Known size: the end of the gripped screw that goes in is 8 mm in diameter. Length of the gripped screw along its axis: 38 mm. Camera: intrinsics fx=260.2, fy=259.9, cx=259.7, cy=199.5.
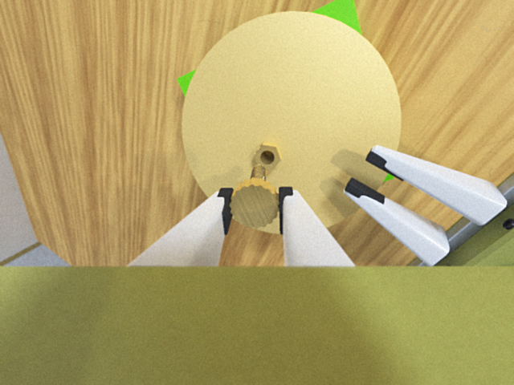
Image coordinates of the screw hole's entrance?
(267, 157)
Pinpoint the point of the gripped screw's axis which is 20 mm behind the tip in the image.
(257, 188)
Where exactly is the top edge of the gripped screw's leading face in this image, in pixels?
(259, 164)
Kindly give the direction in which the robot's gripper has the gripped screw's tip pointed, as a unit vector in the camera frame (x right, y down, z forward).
[0.05, -0.46, 0.89]
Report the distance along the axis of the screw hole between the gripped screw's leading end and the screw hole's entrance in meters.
Unclear when looking along the axis: probably 0.0160 to 0.0340 m. A look from the side would help.
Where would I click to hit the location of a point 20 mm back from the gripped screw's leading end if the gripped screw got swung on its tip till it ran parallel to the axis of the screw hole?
(253, 184)
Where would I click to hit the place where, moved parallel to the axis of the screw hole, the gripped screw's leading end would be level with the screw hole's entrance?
(265, 157)
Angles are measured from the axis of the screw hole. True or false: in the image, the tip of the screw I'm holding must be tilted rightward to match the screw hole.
True
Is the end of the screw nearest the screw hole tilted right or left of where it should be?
left
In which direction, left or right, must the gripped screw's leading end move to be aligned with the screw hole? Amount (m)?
0.0010 m right
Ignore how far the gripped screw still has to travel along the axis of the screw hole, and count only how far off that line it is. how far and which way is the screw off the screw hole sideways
1.0 mm left
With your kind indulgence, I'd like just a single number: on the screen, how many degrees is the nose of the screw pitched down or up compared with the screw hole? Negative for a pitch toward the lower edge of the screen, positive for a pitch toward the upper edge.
+5°
